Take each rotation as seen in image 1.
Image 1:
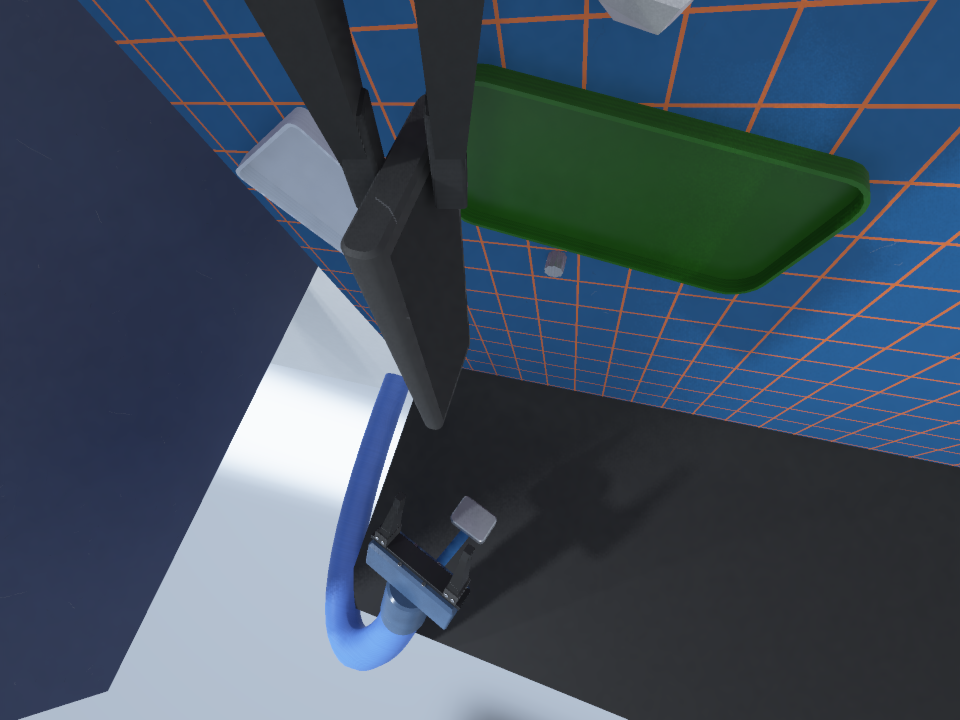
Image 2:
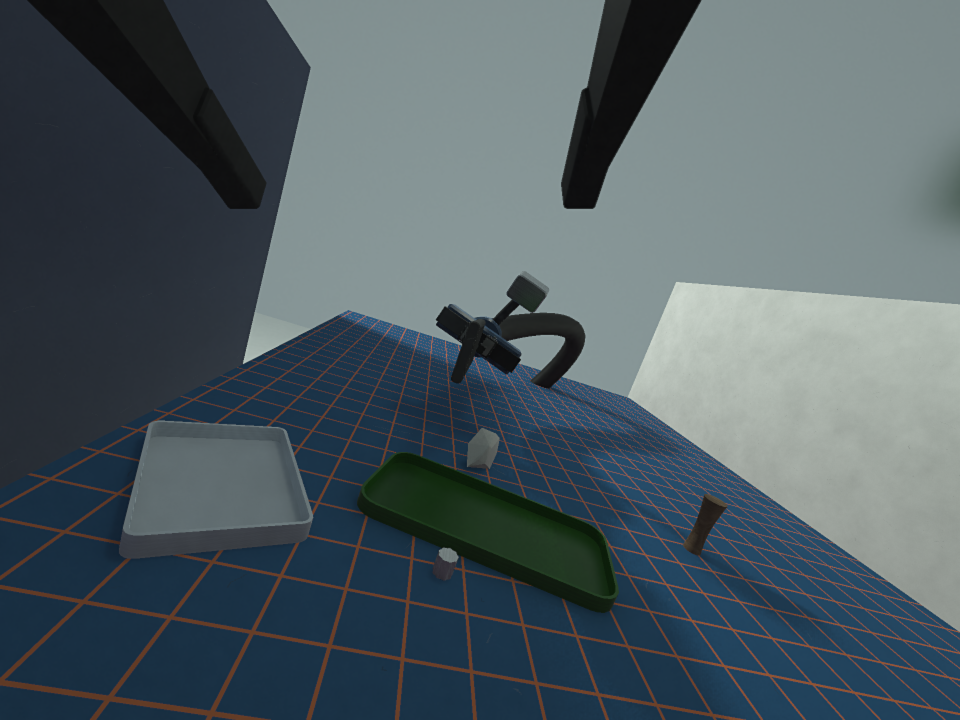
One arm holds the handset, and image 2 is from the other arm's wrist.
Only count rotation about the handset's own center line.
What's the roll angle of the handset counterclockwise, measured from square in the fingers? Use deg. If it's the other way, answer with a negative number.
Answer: -16
